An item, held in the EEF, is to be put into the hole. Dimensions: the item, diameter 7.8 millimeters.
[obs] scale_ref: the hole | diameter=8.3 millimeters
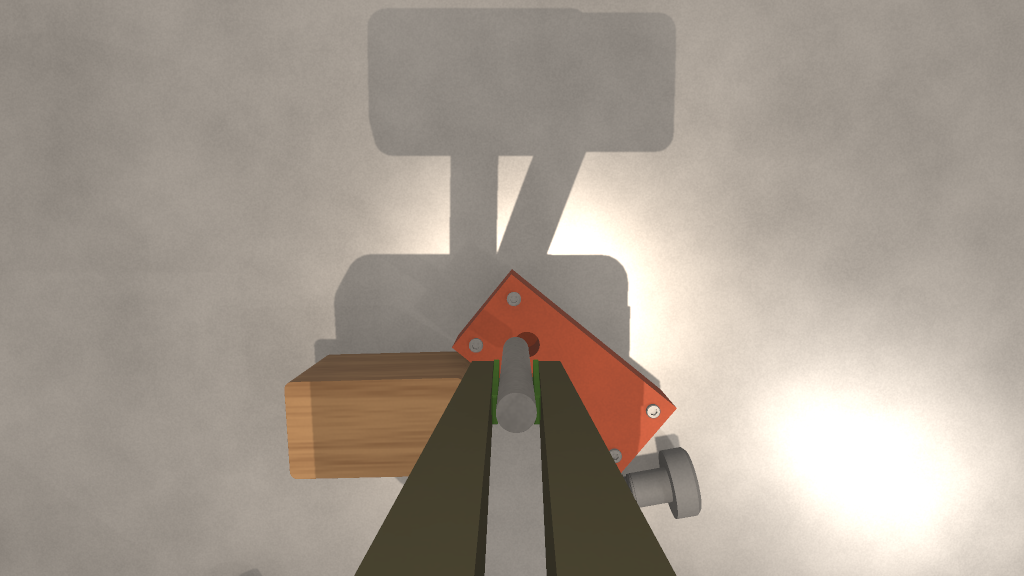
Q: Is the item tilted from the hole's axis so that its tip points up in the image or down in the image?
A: down

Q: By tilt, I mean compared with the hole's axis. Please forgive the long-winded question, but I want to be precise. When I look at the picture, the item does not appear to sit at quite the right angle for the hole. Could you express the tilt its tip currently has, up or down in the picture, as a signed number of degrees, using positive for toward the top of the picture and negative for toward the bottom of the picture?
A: -2°

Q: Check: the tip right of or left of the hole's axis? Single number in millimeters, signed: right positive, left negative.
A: -3.5

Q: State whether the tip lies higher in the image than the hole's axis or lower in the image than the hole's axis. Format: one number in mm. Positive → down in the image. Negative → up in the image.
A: 0.1

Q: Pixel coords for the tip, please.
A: (515, 349)

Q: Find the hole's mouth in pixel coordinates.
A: (526, 344)

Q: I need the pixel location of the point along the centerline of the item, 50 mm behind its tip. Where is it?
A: (516, 386)

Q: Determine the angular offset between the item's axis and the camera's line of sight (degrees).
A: 10 deg

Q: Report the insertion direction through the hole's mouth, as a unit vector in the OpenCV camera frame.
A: [0.01, -0.10, 0.99]

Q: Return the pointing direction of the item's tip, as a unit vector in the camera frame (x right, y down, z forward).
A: [0.00, -0.07, 1.00]

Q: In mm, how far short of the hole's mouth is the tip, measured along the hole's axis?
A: Hard to tell when looking along the axis: probably 0 to 19 mm. A look from the side would help.

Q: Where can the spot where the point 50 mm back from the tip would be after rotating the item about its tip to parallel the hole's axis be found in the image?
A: (515, 394)

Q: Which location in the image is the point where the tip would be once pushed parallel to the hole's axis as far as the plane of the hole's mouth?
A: (515, 345)
